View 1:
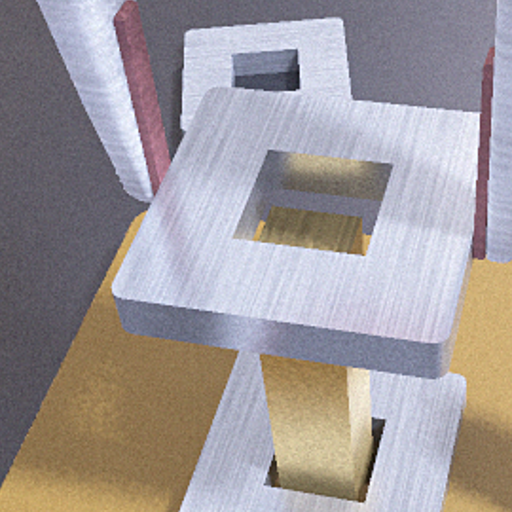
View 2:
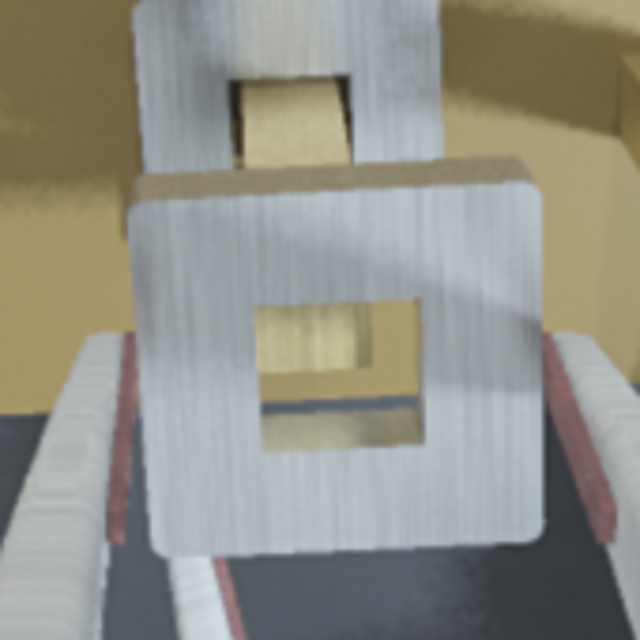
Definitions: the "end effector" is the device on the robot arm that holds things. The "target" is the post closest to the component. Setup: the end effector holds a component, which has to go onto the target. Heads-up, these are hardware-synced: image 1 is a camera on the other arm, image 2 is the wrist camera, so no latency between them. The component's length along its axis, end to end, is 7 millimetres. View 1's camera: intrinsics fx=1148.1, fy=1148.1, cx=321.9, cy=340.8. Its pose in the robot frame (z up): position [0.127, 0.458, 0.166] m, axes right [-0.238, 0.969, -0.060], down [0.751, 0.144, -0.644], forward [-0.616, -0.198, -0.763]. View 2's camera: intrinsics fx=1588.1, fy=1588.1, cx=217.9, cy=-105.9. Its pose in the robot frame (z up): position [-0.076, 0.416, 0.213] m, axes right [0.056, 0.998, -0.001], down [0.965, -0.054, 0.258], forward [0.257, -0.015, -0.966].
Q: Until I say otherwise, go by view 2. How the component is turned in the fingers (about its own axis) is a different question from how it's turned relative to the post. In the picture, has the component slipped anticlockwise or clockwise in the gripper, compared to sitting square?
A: anticlockwise
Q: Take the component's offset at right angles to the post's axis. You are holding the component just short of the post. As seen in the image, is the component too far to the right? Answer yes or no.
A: Yes
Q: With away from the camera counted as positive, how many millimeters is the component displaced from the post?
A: 1.6 mm
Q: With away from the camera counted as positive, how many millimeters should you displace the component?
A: -1.6 mm
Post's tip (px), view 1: (304, 243)
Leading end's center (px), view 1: (318, 238)
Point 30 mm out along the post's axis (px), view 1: (287, 69)
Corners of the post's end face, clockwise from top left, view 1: (271, 205), (361, 217), (340, 284), (246, 271)
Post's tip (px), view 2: (311, 317)
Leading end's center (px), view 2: (336, 341)
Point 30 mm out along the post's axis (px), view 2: (329, 480)
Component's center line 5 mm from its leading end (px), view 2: (339, 365)
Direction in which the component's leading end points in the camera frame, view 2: [0.00, -0.26, 0.97]
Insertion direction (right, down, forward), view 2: [0.00, -0.26, 0.97]
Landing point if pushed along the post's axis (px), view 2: (334, 328)
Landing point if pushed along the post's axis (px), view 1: (319, 253)
